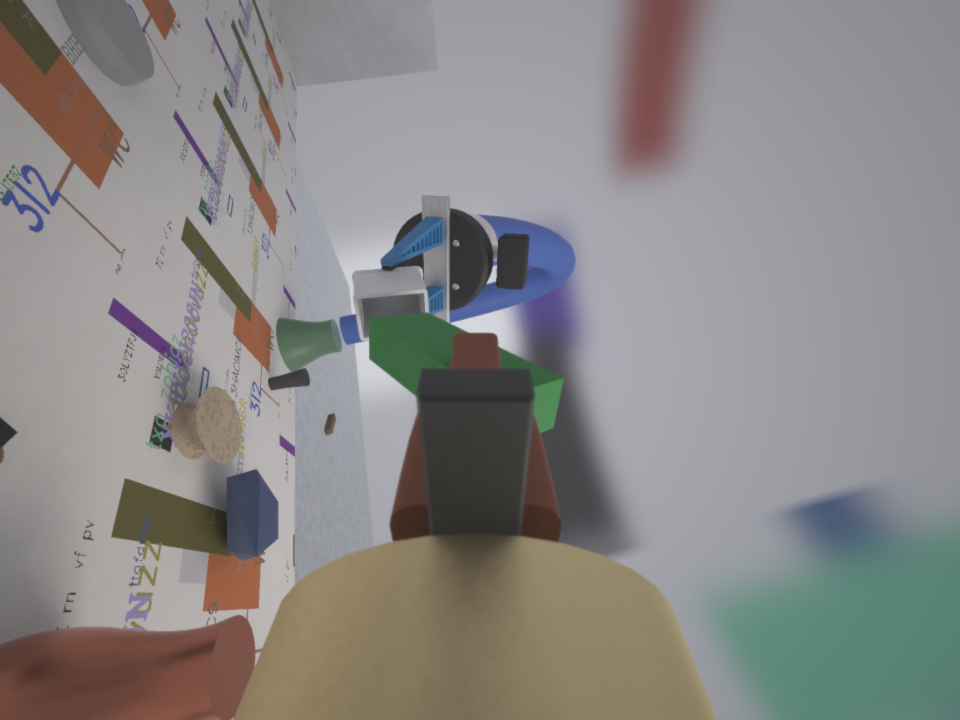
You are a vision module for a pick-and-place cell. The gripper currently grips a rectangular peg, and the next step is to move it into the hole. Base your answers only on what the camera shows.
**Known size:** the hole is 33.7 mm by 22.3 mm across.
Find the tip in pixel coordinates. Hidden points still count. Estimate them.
[399, 334]
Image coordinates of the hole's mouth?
[393, 315]
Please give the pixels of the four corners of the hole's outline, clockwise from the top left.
[356, 299], [424, 292], [426, 331], [363, 338]
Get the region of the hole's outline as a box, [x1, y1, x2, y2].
[356, 292, 426, 338]
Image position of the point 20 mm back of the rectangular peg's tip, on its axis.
[420, 348]
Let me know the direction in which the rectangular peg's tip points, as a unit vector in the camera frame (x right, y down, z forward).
[-0.62, -0.35, 0.70]
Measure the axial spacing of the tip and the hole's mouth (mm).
19
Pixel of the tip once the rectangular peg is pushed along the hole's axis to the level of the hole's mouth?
[396, 318]
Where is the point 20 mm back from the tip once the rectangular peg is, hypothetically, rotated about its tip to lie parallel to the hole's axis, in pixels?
[402, 355]
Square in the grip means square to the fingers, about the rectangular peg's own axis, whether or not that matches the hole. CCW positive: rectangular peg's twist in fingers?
-11°
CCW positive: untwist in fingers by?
+11°
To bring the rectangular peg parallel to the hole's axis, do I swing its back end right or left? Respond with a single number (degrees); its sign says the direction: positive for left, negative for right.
25
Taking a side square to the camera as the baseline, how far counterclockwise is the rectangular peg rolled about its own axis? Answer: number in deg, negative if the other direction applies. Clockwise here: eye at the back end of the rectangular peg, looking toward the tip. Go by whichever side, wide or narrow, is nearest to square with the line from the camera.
35
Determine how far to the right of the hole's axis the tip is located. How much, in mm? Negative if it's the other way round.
1
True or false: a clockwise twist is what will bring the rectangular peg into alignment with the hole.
False
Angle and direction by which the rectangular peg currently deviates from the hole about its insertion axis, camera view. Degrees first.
10° clockwise
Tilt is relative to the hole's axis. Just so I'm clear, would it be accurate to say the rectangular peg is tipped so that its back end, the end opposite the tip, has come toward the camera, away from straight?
Yes
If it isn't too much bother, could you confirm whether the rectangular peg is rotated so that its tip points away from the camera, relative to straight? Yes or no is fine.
Yes
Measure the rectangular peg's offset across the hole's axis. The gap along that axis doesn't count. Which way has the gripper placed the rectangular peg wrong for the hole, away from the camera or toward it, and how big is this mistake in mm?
Away from the camera, 2 mm.
